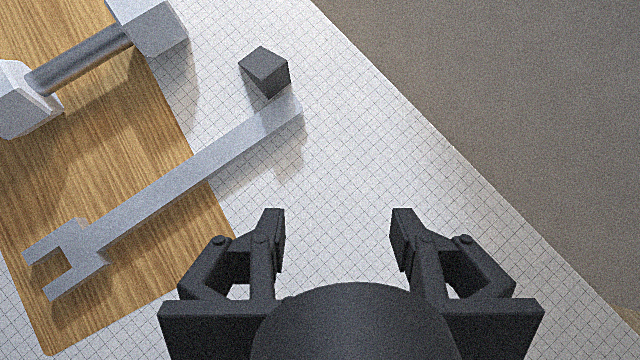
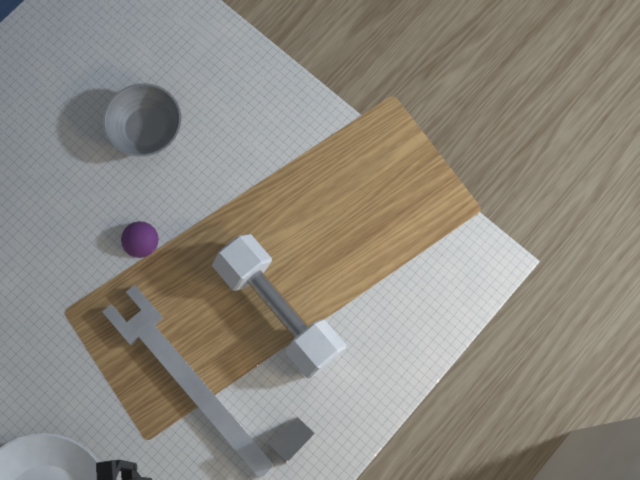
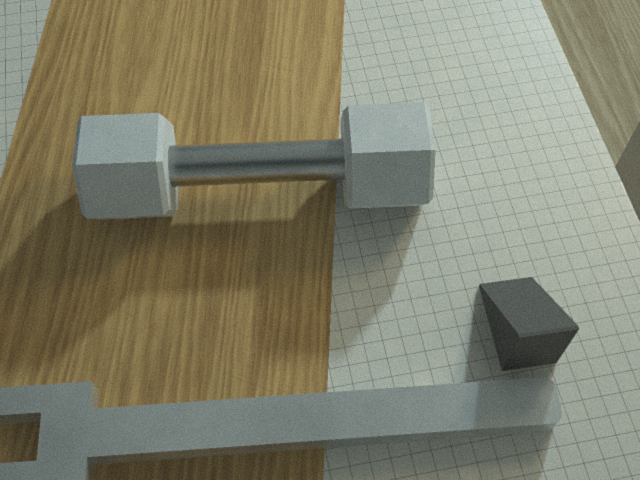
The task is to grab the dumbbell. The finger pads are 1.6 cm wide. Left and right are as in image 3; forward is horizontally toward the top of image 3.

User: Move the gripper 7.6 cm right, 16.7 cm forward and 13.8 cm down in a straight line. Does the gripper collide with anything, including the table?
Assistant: No.
